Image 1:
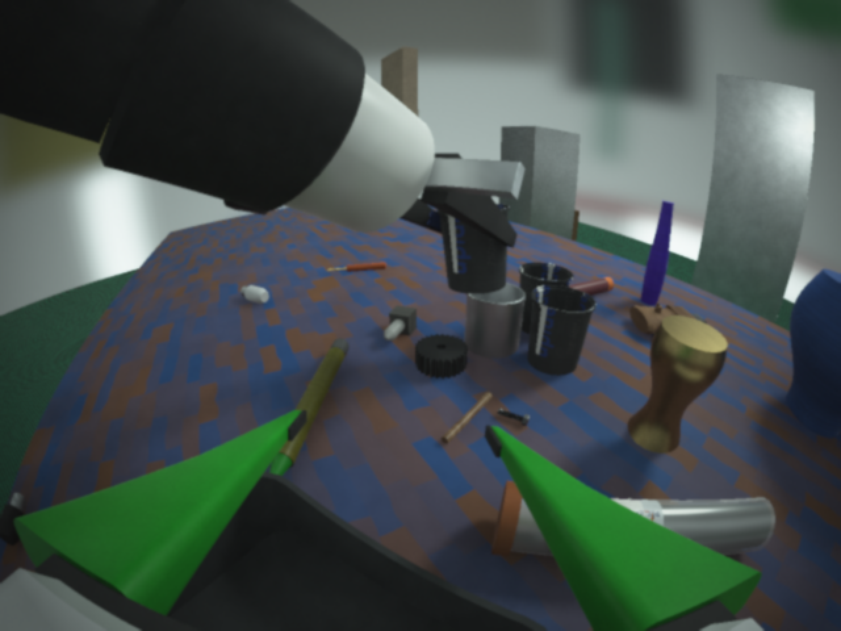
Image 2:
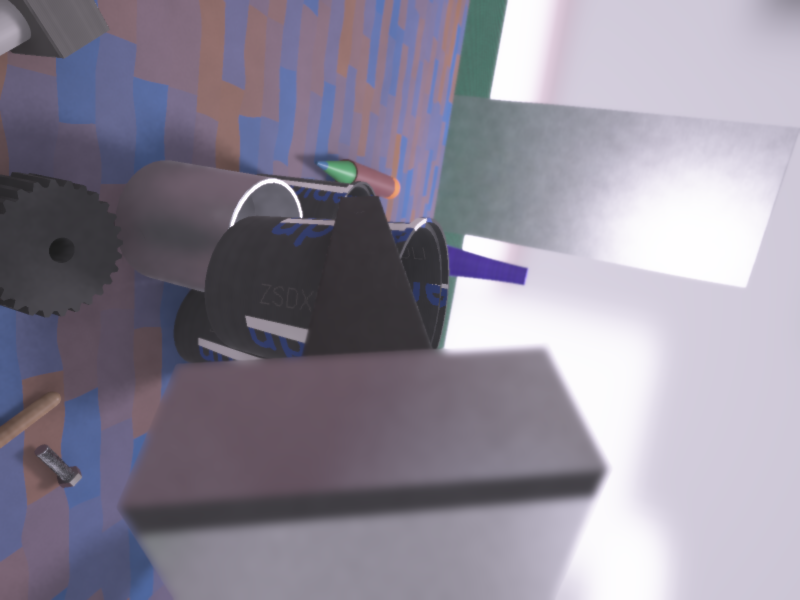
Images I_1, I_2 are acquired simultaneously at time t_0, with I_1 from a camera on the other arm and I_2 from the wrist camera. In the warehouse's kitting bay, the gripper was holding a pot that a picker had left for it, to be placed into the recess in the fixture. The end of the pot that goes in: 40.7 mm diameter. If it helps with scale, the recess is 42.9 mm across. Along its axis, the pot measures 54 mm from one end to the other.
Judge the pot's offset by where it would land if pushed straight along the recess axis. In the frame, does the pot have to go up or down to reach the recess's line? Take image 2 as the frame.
It has to go up in the frame.

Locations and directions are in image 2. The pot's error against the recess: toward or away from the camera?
Toward

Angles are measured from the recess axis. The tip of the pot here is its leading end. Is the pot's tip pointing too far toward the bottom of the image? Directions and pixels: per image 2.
Yes

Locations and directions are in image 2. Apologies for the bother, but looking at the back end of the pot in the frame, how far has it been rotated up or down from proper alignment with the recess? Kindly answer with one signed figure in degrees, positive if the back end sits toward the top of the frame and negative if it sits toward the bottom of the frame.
+4°

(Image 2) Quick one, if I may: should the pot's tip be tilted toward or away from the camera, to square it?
Toward

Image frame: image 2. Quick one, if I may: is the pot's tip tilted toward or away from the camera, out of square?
Away
